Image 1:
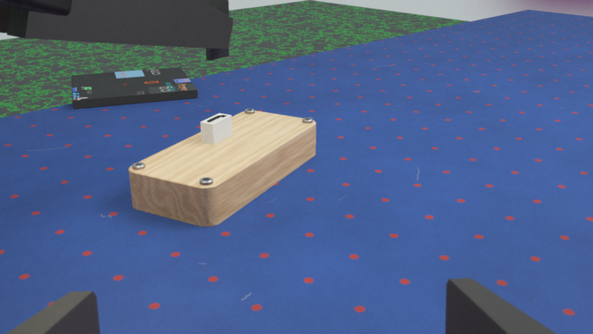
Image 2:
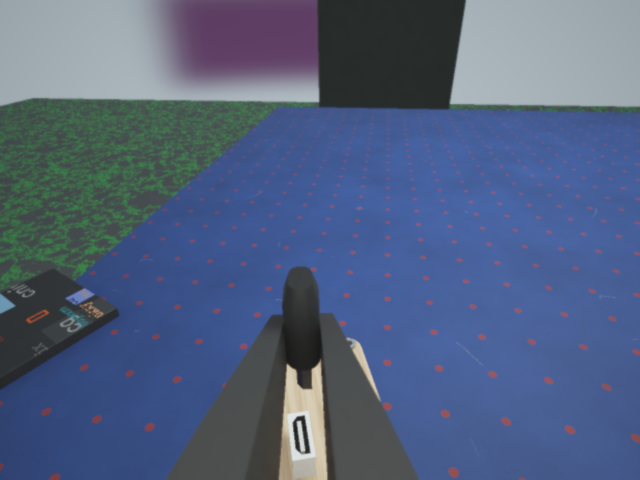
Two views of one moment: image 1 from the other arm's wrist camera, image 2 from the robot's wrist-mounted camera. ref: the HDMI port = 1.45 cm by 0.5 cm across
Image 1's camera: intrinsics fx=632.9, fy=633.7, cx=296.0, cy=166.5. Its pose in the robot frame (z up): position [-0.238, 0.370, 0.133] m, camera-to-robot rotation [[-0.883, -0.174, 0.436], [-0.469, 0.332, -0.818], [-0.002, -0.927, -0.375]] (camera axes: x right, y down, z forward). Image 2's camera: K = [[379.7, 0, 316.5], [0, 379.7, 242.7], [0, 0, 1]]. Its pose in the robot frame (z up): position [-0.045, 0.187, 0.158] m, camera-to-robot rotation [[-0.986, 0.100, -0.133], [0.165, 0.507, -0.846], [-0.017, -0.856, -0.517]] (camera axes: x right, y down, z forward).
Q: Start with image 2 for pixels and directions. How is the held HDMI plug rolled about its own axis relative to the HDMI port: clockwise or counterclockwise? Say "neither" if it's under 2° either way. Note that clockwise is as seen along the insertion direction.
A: Clockwise
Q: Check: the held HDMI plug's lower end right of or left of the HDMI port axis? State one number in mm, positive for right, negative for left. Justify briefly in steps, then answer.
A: Leading end at (304, 370), HDMI port at (300, 434)
Gap along the axis ≈ 32.6 mm
Pushed straight in, it lands at (307, 433)
Its miss has a component of 6.9 px right
Scale that way ≈ 2.85 px/mm
Offset = 6.9 / 2.85 = 2.4 mm
Final answer: 2.4
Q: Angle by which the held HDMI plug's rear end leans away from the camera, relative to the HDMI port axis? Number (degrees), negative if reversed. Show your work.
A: If it were straight, the held HDMI plug would be seen about 40° from end-on
It's seen about 40° from end-on
Its rear end leans 40 - 40 = 0°
Final answer: 0
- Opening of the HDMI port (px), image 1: (216, 118)
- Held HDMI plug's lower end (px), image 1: (216, 57)
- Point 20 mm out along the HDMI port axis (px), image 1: (214, 81)
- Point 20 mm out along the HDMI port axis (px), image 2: (298, 397)
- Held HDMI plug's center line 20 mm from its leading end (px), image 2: (302, 322)
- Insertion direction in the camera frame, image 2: [0.02, 0.86, 0.52]
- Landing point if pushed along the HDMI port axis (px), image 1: (219, 119)
